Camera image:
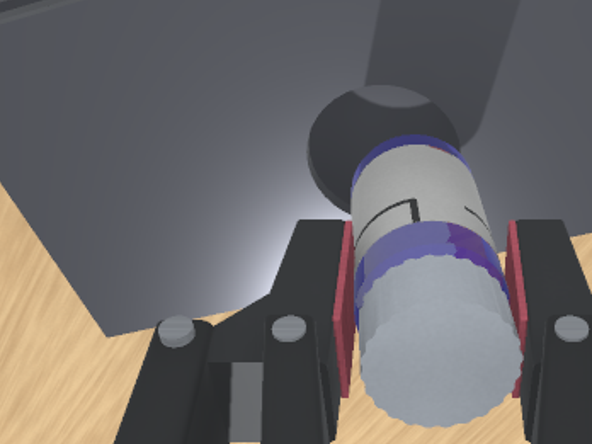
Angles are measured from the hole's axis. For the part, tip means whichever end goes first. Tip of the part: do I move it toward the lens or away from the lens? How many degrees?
Toward the lens, 5°

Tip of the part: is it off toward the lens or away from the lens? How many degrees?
Away from the lens, 5°

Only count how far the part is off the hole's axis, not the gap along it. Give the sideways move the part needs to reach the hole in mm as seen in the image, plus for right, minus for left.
-6.3 mm

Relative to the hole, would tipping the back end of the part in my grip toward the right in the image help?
No

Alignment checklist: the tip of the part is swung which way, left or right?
left
